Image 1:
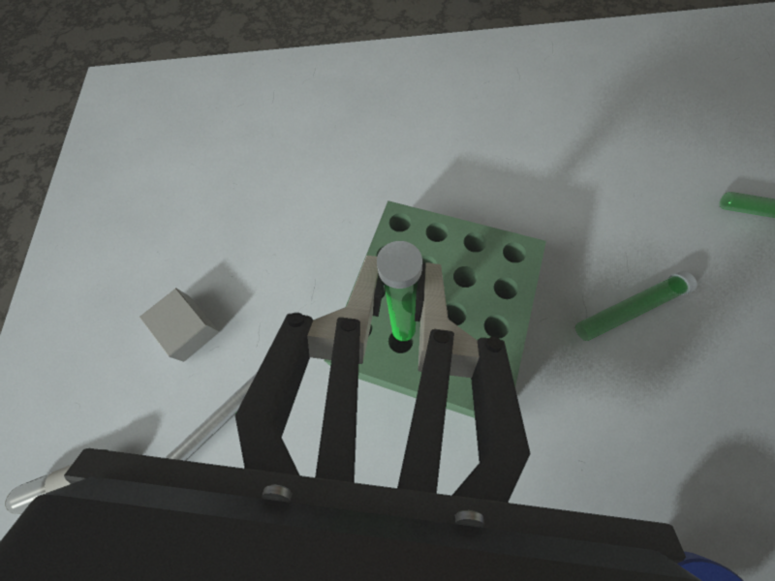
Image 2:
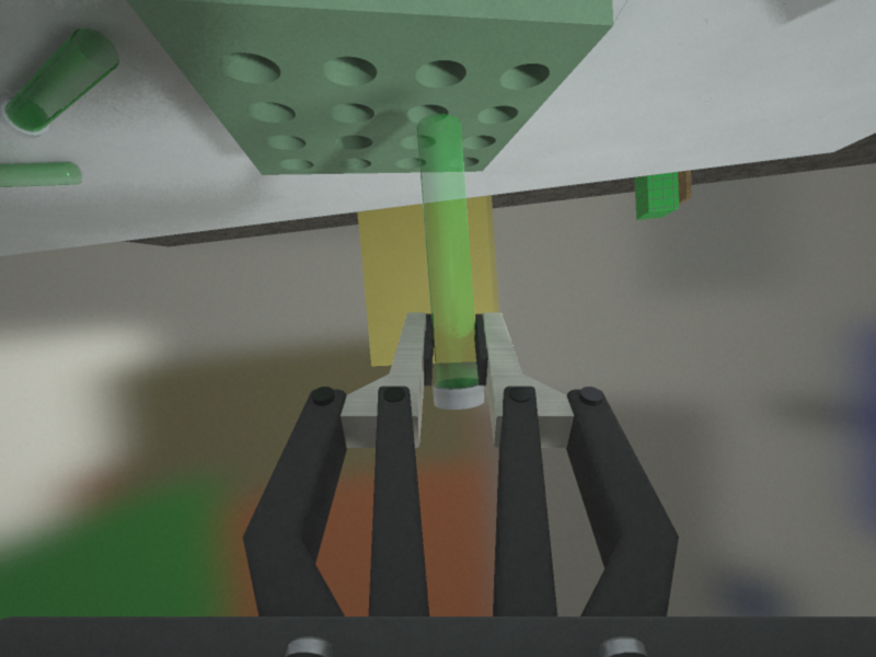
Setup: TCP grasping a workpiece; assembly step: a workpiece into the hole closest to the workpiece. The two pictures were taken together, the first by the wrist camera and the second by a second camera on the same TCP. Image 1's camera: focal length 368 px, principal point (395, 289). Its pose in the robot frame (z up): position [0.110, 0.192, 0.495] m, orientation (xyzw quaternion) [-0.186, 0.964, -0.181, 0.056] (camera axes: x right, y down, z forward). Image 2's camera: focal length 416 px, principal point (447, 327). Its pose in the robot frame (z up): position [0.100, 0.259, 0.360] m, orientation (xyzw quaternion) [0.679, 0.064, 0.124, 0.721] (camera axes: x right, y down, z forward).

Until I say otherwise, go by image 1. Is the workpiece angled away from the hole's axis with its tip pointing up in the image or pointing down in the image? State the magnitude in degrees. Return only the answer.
Down, 1°
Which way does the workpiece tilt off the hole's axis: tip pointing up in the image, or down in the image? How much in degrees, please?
Down, 1°
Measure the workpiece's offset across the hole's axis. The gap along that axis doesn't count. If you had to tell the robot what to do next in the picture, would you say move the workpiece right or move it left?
I'd say move it left.
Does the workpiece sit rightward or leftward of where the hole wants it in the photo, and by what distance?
Rightward, 2 mm
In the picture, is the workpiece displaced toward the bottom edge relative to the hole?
No
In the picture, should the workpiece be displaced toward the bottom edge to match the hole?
Yes
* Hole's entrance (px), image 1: (400, 341)
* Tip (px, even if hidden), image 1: (403, 329)
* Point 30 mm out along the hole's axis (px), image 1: (398, 325)
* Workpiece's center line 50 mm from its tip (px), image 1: (401, 293)
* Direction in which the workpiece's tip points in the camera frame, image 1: [0.04, 0.38, 0.92]
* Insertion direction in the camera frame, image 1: [0.04, 0.37, 0.93]
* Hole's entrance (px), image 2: (441, 74)
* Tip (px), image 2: (438, 122)
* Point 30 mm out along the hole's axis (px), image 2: (449, 191)
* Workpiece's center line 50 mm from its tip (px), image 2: (452, 306)
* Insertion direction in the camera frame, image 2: [-0.08, -0.99, -0.07]
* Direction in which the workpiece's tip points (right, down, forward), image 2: [-0.07, -0.99, -0.08]
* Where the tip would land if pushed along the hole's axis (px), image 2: (435, 82)
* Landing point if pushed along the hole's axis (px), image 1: (404, 335)
